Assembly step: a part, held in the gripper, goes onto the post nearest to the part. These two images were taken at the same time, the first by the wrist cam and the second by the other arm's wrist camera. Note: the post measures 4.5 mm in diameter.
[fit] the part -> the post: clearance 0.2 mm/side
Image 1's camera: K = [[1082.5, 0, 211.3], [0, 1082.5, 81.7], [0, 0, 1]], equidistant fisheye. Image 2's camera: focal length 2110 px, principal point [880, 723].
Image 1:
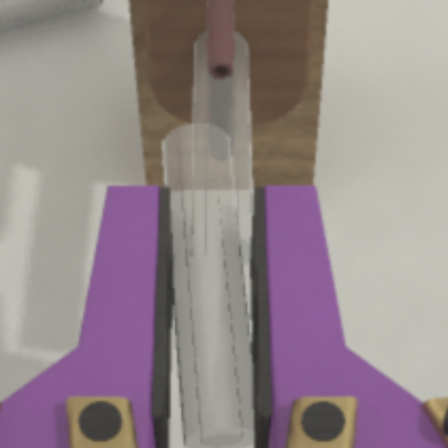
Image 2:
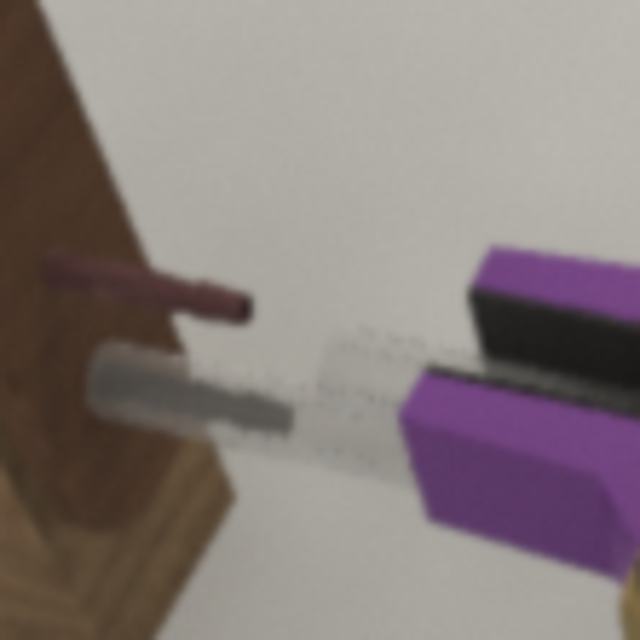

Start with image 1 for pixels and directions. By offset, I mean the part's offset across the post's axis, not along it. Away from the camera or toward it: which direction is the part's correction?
Toward the camera.

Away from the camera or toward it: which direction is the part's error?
Away from the camera.

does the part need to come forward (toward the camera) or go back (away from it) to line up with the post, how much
forward, 1.8 mm

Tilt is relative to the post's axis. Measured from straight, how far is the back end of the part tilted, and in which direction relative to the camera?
7°, away from the camera

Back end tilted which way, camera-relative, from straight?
Away from the camera.

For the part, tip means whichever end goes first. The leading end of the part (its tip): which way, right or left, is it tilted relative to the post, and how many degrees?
Left, 5°

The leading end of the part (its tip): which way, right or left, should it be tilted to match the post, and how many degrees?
Right, 5°

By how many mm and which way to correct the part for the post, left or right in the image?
3.5 mm right

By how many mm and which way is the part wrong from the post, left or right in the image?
3.5 mm left

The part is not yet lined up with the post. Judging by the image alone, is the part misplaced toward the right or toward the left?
Toward the left
